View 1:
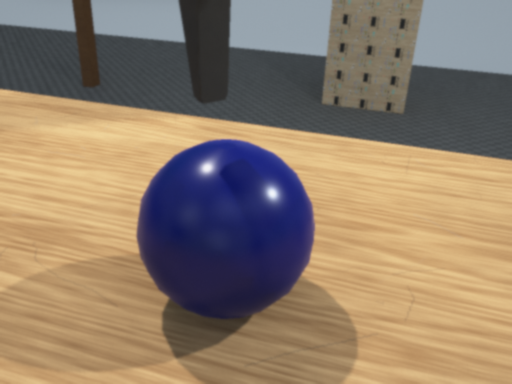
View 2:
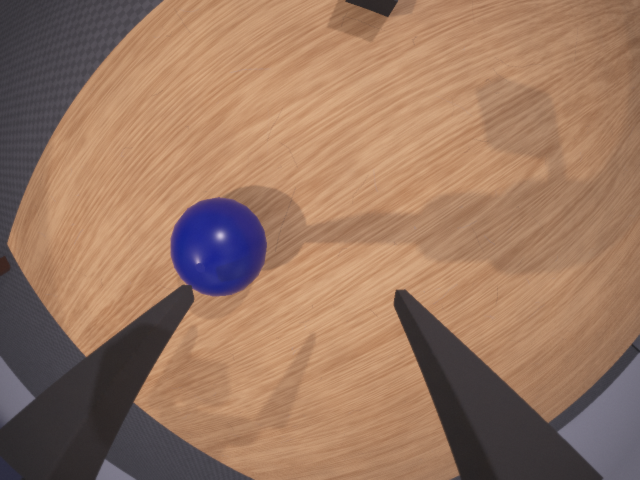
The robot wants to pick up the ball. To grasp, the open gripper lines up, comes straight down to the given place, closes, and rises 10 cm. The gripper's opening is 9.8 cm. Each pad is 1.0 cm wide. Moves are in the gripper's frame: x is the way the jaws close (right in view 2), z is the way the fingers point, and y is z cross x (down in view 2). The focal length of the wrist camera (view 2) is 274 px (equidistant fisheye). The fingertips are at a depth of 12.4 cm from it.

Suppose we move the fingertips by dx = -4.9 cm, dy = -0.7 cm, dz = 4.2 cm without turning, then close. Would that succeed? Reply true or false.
true

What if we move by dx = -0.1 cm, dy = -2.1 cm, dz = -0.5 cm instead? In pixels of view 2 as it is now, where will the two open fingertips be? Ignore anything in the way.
[180, 257] and [402, 260]

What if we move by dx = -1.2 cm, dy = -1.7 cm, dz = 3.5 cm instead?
[193, 237] and [361, 239]

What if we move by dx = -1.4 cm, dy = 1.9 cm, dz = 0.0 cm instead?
[177, 320] and [362, 328]

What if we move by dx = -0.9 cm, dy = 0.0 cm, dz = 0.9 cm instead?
[184, 282] and [371, 287]

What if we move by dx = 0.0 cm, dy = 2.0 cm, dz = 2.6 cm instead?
[215, 300] and [378, 303]

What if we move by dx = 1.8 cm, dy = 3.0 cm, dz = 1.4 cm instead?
[241, 327] and [410, 327]

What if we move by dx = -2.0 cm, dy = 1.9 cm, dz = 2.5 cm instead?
[184, 296] and [344, 302]
